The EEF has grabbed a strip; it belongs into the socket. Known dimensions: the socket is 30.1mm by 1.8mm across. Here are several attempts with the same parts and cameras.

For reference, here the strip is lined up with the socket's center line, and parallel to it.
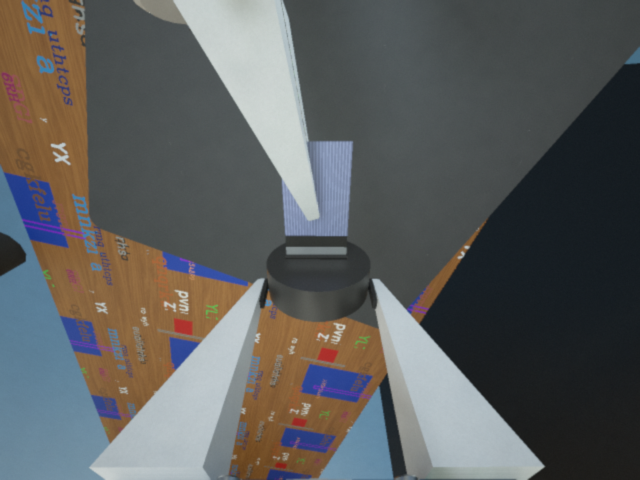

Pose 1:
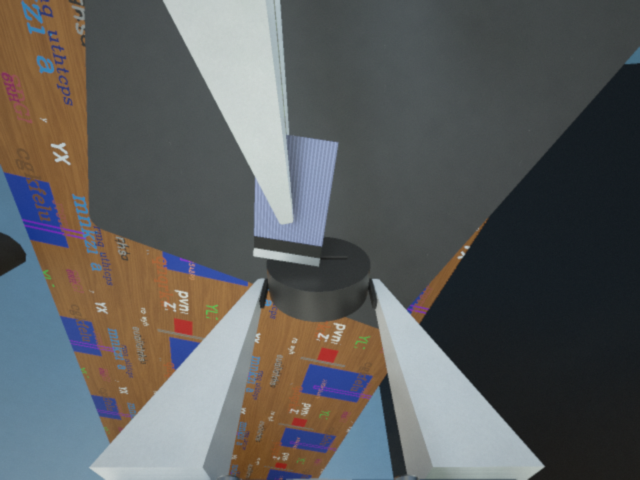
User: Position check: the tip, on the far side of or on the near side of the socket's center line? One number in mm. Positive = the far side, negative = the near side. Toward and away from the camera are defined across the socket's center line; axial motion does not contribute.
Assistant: -10.6

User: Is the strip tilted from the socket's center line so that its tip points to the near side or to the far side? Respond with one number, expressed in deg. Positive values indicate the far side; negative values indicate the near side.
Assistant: 1

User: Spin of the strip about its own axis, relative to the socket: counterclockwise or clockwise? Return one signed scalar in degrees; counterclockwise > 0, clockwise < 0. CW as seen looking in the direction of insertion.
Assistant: -5
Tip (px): (286, 260)
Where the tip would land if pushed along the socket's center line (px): (286, 271)
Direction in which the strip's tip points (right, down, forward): [-0.13, 0.88, 0.46]

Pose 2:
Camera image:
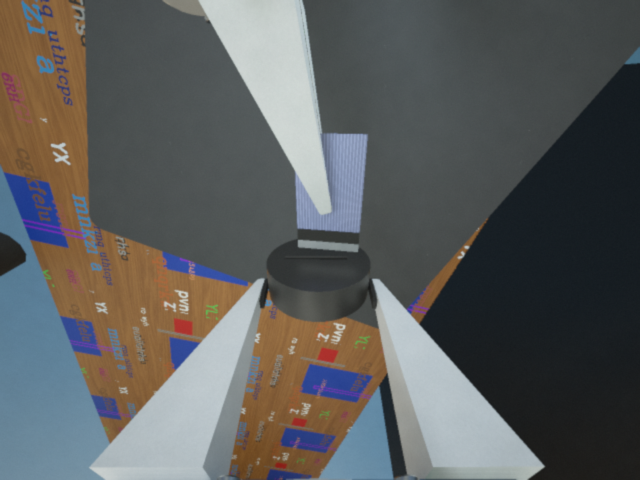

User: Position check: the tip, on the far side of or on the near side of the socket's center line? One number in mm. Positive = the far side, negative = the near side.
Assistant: -0.2

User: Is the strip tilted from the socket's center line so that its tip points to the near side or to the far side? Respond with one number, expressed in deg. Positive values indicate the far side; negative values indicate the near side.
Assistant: 0

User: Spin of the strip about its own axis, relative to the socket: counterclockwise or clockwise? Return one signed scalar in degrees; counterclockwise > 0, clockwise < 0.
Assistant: -9
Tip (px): (327, 249)
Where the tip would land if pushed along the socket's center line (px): (327, 258)
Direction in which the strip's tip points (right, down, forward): [0.00, 0.89, 0.46]
